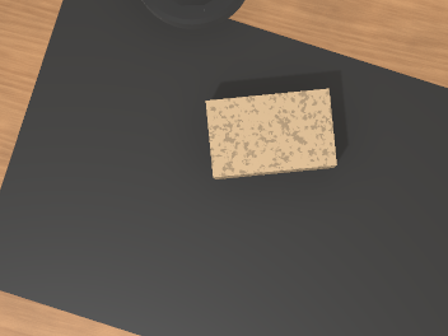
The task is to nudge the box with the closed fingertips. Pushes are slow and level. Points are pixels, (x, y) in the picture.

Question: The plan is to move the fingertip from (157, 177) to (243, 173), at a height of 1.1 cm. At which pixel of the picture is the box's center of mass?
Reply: (271, 134)

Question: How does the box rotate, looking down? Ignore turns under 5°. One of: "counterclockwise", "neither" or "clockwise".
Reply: counterclockwise
